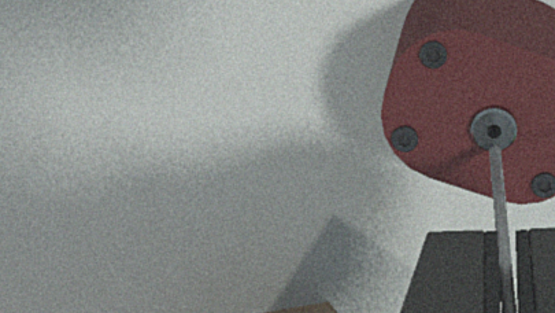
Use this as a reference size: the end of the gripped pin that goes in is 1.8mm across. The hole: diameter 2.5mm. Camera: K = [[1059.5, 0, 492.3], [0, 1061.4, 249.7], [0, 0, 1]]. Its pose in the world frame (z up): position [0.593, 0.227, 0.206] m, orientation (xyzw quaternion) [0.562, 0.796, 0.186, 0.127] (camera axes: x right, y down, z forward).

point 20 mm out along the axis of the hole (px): (495, 178)
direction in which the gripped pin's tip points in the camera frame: [-0.03, -0.44, 0.90]
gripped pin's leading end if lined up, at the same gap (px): (493, 131)
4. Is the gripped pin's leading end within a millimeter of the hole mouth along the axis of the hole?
yes
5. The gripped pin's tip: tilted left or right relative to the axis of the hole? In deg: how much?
1° left
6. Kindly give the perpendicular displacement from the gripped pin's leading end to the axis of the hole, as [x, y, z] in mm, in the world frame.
[-2.2, -0.9, 0.0]
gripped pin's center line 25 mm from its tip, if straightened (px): (496, 207)
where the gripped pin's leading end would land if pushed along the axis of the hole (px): (494, 145)
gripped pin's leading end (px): (494, 145)
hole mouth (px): (493, 131)
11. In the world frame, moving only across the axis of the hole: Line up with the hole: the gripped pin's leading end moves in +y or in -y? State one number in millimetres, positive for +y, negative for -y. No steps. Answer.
-1
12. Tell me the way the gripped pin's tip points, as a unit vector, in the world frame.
[0.01, -0.02, -1.00]
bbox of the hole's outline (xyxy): [486, 124, 501, 138]
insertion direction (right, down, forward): [-0.01, -0.44, 0.90]
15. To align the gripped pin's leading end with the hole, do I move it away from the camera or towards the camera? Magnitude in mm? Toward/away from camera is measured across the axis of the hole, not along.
2 mm towards
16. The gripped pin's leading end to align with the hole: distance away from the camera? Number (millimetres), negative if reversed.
-2
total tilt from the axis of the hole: 1°
